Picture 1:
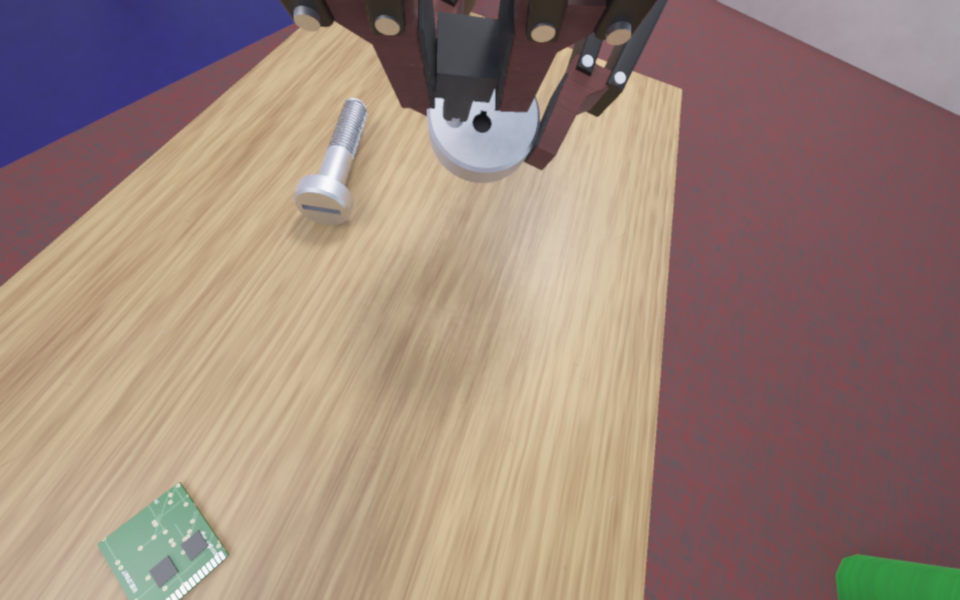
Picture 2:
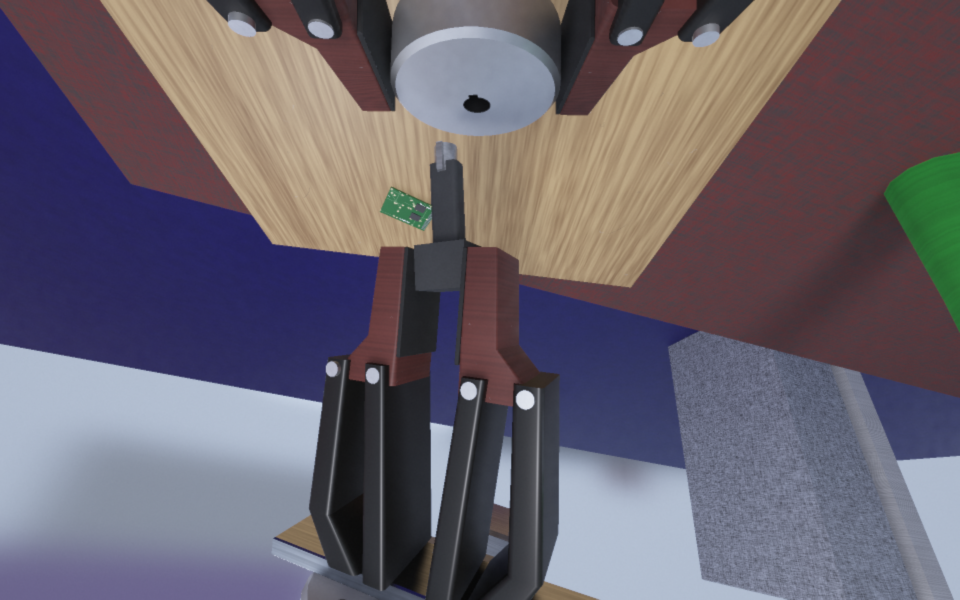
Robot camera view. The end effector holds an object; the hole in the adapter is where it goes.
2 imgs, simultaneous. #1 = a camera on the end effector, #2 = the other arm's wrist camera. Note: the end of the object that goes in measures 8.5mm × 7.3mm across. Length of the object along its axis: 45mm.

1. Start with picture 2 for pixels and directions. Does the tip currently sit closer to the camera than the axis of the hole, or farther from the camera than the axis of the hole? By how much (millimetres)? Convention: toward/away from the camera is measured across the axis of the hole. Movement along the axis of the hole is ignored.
Farther, 8.0 mm

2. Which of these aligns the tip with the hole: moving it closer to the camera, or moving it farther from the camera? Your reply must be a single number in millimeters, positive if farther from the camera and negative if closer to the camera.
-8.0

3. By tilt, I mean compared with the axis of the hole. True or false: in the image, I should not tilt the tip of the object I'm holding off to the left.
True

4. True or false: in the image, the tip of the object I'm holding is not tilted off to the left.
False

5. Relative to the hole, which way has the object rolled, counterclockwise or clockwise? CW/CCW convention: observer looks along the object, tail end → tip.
Counterclockwise

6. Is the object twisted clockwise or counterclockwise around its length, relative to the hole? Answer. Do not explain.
Counterclockwise

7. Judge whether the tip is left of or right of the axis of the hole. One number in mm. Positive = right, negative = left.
-9.2
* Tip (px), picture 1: (454, 118)
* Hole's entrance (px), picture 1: (482, 123)
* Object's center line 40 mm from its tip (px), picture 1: (466, 57)
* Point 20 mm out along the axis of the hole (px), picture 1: (487, 97)
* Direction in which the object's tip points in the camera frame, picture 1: [-0.15, -0.06, 0.99]
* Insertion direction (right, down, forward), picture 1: [-0.10, -0.01, 1.00]
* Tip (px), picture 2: (445, 147)
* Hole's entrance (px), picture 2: (476, 105)
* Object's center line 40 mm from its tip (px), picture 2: (450, 273)
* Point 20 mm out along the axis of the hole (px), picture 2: (475, 171)
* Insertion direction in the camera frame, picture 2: [0.03, -1.00, 0.05]
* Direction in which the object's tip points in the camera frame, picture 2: [-0.04, -1.00, 0.03]
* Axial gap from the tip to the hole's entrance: 9.5 mm
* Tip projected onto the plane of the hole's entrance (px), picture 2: (446, 118)
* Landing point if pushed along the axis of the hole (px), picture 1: (453, 129)
